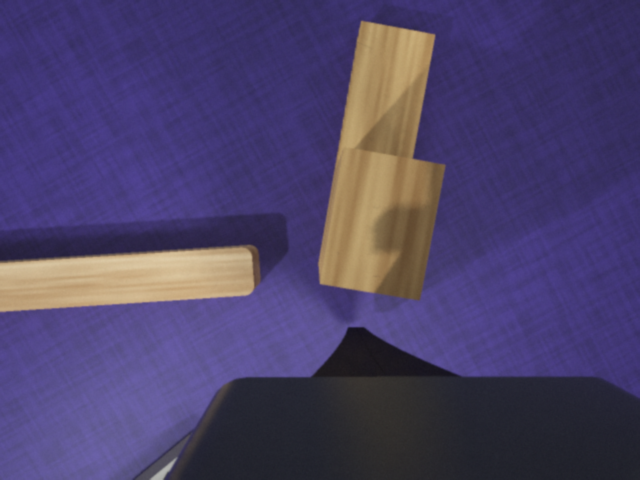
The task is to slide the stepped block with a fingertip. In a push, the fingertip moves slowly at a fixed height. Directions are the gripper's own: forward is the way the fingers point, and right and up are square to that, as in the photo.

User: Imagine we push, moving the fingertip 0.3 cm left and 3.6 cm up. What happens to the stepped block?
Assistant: It slides along with almost no turn.

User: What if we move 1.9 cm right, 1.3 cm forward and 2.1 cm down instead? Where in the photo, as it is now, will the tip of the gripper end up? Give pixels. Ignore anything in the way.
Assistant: (388, 368)

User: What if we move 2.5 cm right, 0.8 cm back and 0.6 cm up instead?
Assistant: (413, 329)

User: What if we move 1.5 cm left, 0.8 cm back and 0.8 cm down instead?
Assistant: (323, 360)
